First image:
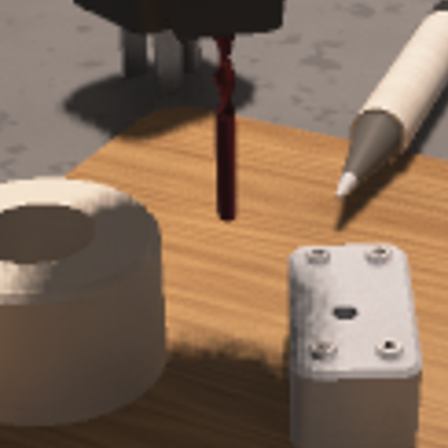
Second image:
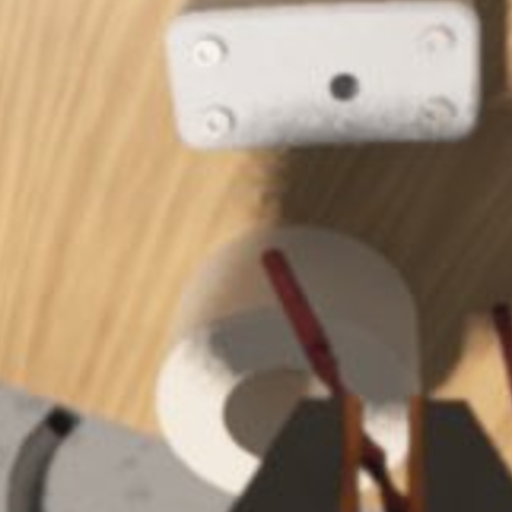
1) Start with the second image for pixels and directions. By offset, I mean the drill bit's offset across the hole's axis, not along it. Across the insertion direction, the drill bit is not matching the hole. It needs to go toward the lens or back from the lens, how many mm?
Toward the lens, 20 mm.
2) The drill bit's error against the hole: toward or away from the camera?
Away
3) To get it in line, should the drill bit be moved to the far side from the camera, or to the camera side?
To the camera side, 20 mm.
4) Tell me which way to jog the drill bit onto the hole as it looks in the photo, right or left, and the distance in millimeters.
Right, 6 millimeters
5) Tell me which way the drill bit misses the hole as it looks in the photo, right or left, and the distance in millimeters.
Left, 6 millimeters
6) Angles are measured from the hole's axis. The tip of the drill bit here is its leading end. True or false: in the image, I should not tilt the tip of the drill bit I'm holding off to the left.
True
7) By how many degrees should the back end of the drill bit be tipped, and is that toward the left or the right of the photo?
19.3°, toward the left.
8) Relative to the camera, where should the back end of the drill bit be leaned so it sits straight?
Away from the camera
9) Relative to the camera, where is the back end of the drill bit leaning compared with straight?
Toward the camera
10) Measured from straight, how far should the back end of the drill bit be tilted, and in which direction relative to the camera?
4.8°, away from the camera
